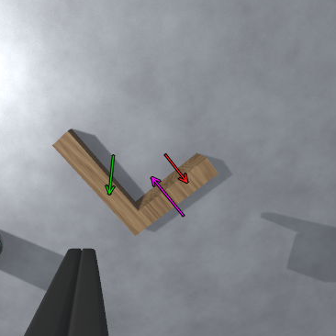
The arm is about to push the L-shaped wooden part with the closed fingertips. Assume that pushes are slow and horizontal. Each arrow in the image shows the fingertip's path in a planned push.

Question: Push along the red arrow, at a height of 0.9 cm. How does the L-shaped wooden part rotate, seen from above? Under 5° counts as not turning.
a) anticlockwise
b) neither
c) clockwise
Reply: c
